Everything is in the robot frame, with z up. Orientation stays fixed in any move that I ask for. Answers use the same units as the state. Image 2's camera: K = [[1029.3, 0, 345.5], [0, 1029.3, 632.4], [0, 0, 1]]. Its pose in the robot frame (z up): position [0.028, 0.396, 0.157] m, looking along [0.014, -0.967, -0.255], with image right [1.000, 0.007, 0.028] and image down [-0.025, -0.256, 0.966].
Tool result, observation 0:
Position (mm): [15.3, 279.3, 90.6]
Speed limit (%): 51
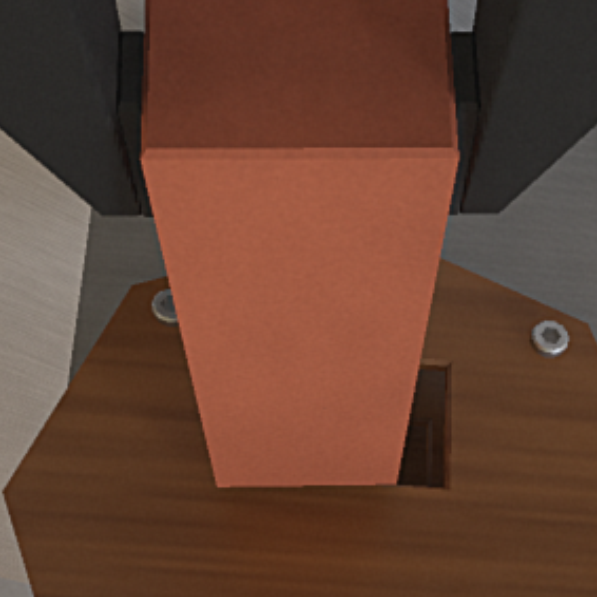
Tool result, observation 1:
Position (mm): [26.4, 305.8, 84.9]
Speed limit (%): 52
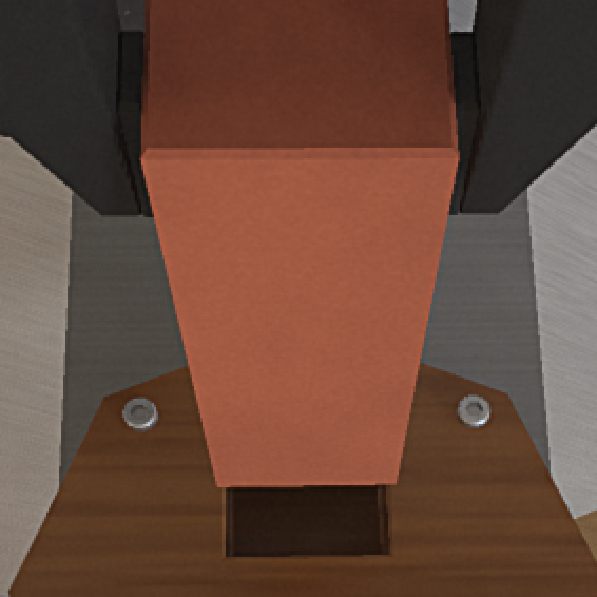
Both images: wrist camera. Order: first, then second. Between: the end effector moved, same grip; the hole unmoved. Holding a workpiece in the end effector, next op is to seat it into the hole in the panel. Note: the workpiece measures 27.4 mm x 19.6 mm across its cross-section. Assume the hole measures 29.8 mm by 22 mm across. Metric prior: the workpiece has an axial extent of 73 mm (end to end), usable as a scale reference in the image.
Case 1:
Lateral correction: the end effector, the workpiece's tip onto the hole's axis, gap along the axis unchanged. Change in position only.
[0.1, 0.0, -0.4]
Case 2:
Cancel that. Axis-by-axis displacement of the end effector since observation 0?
[11.1, 26.5, -5.7]
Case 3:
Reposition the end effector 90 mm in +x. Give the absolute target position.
[116.4, 305.8, 84.9]
